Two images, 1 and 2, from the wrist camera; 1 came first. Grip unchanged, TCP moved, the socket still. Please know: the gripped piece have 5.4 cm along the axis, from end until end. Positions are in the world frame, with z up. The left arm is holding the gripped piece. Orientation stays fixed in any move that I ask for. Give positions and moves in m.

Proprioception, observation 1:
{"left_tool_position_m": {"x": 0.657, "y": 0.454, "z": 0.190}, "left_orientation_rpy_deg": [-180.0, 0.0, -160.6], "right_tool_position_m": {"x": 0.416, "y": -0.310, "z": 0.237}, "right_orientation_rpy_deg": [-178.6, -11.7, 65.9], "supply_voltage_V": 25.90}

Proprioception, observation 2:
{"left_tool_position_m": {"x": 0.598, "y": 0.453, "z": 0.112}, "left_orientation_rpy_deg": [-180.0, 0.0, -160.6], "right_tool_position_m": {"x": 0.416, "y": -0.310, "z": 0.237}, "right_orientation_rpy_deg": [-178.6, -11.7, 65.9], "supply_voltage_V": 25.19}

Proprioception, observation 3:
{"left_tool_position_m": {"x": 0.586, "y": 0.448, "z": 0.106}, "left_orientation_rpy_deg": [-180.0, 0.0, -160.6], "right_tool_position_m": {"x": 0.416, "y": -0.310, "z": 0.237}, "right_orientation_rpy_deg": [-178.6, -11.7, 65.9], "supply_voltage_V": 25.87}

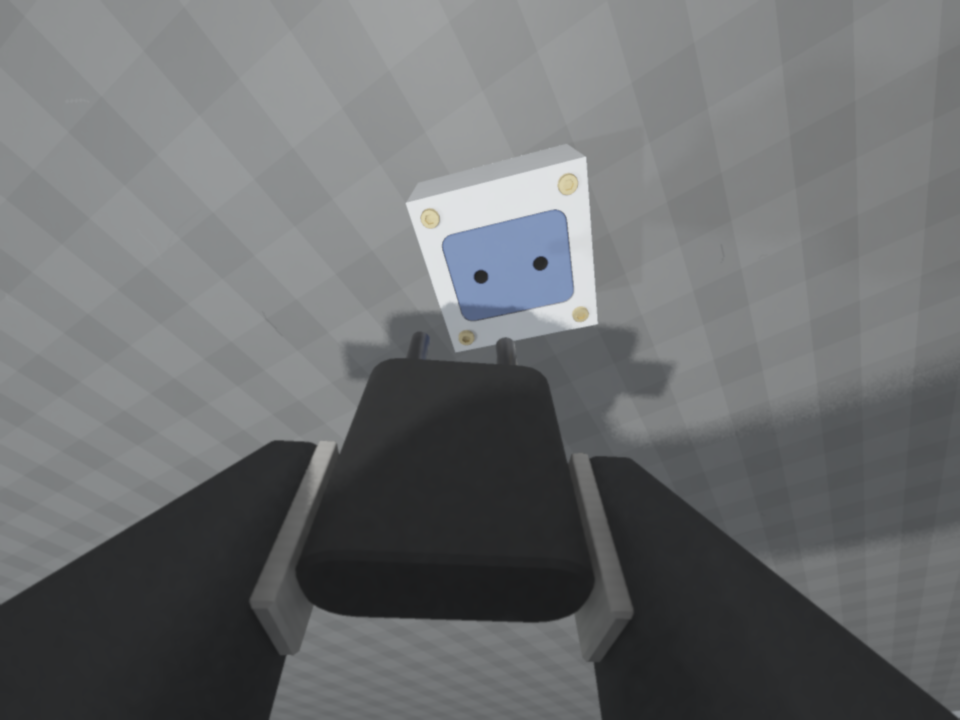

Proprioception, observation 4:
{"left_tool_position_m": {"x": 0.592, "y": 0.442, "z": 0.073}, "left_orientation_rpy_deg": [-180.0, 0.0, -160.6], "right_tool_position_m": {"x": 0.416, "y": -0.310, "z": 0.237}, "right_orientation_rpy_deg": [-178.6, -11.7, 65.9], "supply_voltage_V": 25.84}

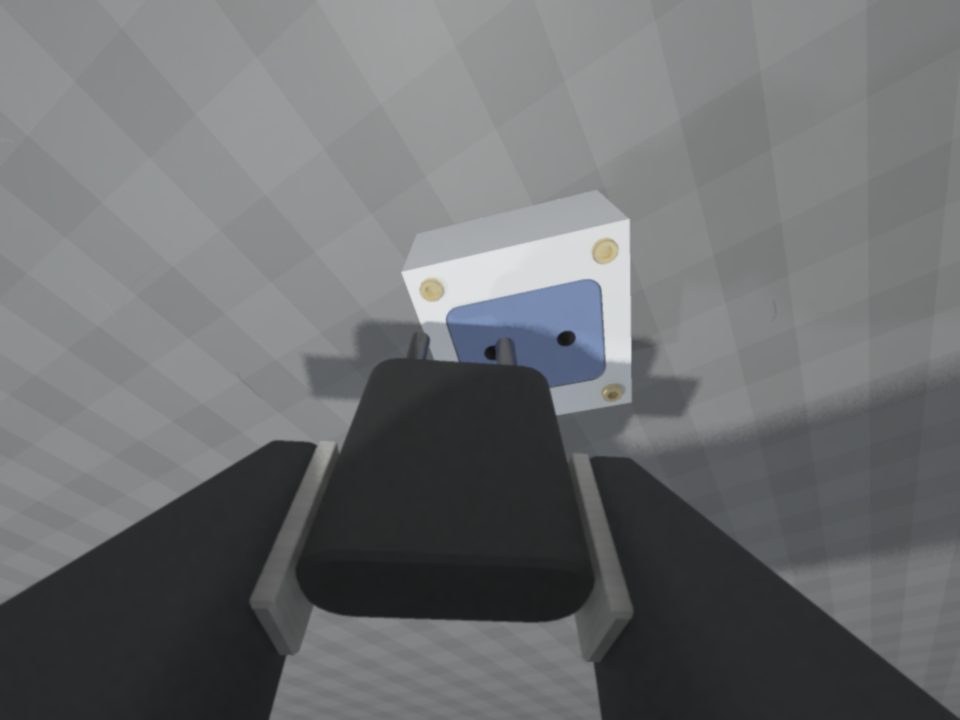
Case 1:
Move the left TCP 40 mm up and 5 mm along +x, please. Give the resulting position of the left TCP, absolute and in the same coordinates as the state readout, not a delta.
{"x": 0.597, "y": 0.442, "z": 0.113}
